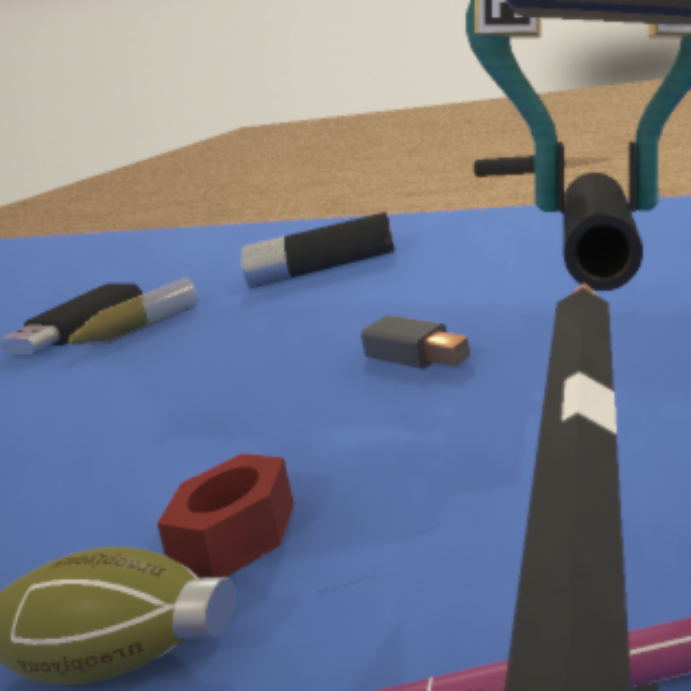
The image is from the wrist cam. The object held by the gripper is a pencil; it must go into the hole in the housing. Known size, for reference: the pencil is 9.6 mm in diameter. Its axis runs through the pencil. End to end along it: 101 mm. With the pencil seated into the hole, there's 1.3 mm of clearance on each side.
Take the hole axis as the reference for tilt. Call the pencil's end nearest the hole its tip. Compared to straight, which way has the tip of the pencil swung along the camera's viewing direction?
Away from the camera
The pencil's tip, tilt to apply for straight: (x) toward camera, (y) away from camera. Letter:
x
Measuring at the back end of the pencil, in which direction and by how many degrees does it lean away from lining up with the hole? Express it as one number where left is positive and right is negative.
+2.4°
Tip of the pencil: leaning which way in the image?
Right
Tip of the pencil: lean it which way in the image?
Left
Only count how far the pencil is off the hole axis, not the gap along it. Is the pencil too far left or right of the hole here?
left
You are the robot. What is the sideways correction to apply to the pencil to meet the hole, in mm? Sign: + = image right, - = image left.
+4.8 mm
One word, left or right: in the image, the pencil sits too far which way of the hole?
left
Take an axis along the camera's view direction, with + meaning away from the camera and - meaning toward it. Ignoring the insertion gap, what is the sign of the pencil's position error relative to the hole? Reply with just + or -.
-
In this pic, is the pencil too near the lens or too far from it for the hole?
Too near
